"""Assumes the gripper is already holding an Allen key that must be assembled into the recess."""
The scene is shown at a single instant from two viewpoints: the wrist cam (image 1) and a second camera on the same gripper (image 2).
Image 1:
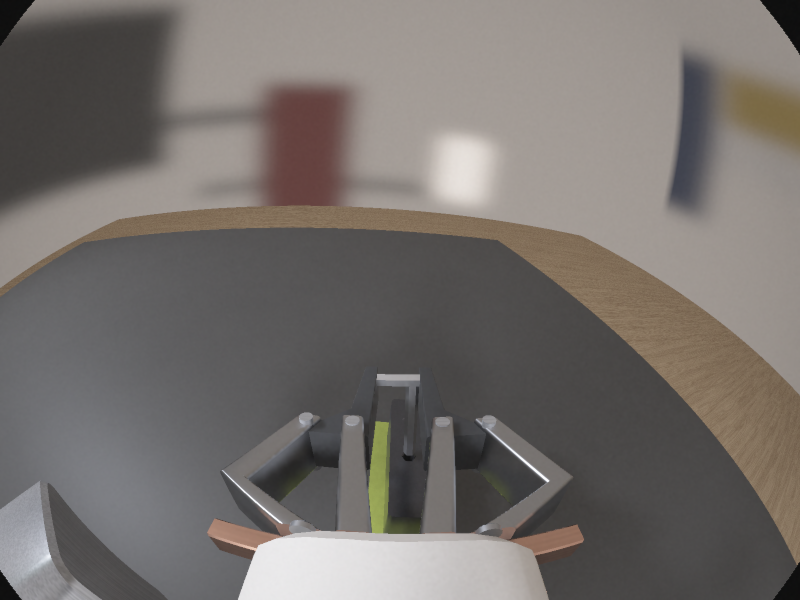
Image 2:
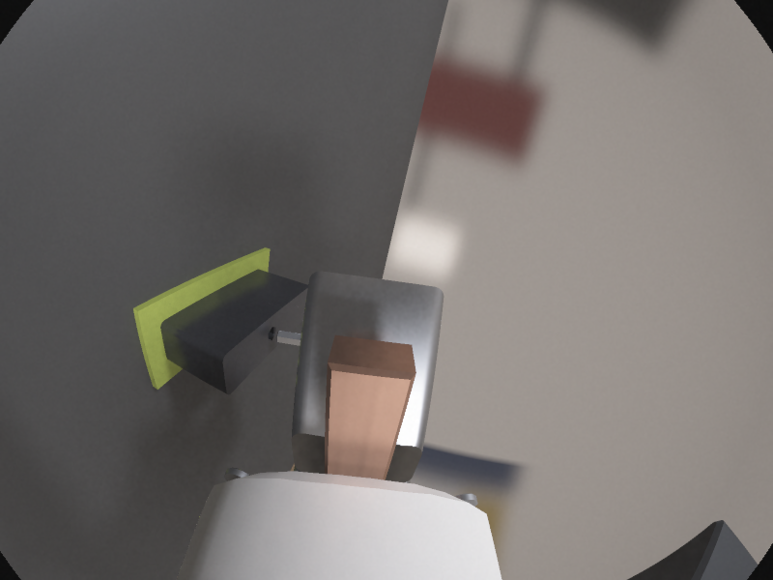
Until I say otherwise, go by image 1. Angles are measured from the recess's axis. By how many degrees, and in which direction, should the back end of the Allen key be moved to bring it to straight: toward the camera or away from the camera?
11°, toward the camera

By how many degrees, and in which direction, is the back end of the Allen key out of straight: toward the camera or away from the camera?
11°, away from the camera

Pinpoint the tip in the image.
[409, 452]

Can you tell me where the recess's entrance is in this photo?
[408, 455]

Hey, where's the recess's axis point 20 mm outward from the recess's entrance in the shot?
[414, 432]

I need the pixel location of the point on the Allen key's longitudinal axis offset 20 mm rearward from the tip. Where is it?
[410, 422]

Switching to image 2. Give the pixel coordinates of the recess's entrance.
[271, 334]

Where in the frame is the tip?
[278, 336]

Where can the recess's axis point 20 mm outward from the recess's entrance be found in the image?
[312, 349]

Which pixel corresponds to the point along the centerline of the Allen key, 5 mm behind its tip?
[289, 338]

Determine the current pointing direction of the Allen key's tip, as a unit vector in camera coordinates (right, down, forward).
[-0.99, -0.13, -0.06]

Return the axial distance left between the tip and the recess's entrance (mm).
3.2

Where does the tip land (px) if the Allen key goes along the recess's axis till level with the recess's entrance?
[271, 333]

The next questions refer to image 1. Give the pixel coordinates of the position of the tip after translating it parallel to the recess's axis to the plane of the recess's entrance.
[408, 455]
